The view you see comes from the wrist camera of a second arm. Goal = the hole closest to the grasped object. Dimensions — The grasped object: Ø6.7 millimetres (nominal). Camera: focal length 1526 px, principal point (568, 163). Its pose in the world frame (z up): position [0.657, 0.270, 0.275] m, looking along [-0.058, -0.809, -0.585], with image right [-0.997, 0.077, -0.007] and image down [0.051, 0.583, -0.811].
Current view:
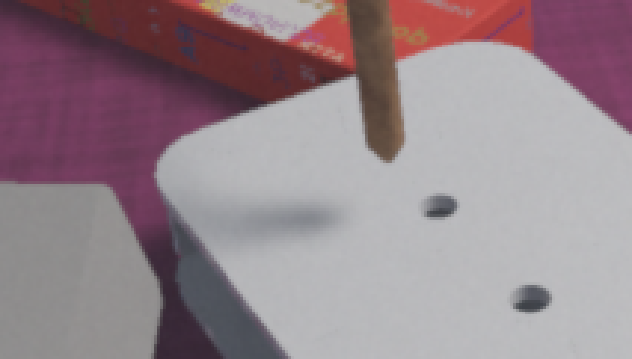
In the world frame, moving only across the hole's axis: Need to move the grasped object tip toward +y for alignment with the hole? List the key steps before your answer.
Move to the right ≈ 8.0 mm, along [-1.00, -0.05, 0.00]
Move away from the viewer ≈ 1.3 mm, along [0.05, -1.00, 0.00]
y: 8.0 × -0.05 + 1.3 × -1.0 = -1.7 mm
Final answer: No
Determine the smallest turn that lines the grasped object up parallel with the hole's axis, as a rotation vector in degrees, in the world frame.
[3, -1, 0]
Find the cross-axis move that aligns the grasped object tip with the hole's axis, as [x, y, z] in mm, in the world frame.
[-7.9, -1.7, 0.0]
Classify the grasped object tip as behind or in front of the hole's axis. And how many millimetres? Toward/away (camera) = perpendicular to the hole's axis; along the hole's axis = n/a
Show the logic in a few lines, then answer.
Bottom at (387, 160), hole at (438, 206)
Gap along the axis ≈ 11.7 mm
Pushed straight in, it lands at (393, 214)
Its miss has a component of 4.3 px toward the viewer
Scale that way ≈ 3.46 px/mm
Offset = 4.3 / 3.46 = 1.2 mm
Final answer: 1.2 mm in front
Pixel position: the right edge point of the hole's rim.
(458, 204)
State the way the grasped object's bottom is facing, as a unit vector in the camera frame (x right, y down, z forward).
[0.03, 0.78, 0.63]
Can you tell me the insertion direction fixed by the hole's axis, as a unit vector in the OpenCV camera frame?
[0.01, 0.81, 0.58]
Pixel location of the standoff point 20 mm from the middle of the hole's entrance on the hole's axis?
(431, 111)
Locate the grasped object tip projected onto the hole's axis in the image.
(434, 152)
